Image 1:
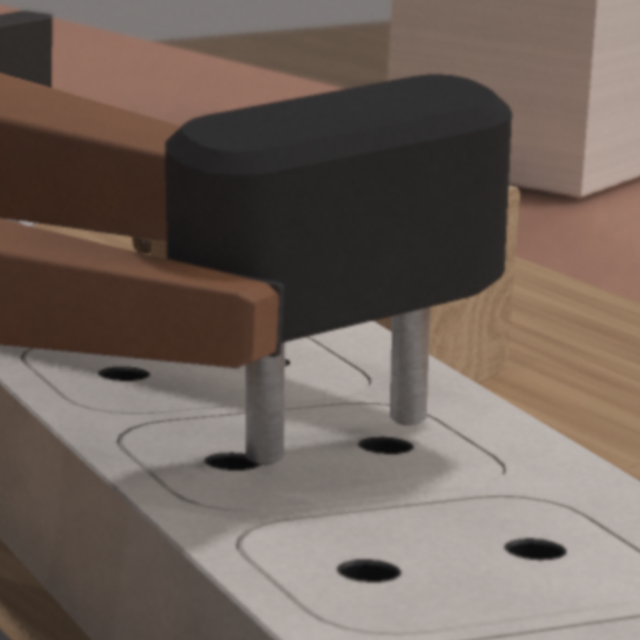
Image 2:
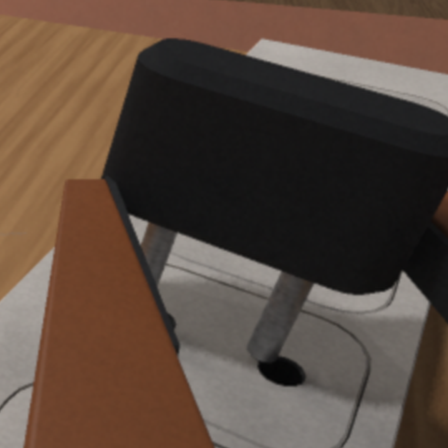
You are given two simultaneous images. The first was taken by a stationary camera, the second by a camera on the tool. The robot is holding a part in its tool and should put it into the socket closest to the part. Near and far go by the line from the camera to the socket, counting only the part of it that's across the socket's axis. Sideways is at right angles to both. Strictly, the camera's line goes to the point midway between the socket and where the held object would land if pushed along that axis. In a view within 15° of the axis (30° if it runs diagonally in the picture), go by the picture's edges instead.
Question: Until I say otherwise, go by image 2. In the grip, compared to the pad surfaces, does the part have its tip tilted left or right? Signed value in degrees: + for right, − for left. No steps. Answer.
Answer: -8.8
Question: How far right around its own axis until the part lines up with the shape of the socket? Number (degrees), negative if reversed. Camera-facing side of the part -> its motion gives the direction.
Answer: -6.4
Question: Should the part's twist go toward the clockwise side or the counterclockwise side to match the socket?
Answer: clockwise
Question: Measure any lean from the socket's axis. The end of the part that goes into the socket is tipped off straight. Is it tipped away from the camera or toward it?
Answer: toward
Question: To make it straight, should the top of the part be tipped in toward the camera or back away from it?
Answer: It should be tipped 6.1 degrees in toward the camera.
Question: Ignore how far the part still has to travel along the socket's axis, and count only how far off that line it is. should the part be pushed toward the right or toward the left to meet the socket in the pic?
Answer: toward the right
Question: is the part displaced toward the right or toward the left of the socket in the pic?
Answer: toward the left
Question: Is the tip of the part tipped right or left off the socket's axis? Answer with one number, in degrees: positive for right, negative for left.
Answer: -6.9
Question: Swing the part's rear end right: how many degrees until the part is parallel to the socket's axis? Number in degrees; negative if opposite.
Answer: -6.9
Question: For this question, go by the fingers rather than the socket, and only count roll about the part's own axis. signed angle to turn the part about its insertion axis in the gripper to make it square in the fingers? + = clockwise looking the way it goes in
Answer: -28.4°
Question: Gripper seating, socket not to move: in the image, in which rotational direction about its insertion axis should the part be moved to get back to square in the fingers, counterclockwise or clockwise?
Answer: Counterclockwise
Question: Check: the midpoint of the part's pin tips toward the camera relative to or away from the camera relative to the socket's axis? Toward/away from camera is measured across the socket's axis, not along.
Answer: away
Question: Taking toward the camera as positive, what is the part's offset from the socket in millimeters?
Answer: -0.7 mm
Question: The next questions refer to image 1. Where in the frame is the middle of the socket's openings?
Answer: (310, 453)
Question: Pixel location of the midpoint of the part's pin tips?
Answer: (337, 438)
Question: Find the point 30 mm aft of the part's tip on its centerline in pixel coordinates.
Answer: (341, 191)
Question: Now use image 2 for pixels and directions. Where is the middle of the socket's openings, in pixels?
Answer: (215, 344)
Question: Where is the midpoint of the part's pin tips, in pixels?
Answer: (196, 328)
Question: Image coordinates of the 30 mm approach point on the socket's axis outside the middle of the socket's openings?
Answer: (263, 168)
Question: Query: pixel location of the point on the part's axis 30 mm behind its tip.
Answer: (271, 148)
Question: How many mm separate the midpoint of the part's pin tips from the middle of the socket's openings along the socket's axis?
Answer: 1.5 mm
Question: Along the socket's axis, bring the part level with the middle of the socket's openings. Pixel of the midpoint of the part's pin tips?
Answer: (194, 336)
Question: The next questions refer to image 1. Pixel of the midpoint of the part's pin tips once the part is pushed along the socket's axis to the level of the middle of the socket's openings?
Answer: (337, 450)
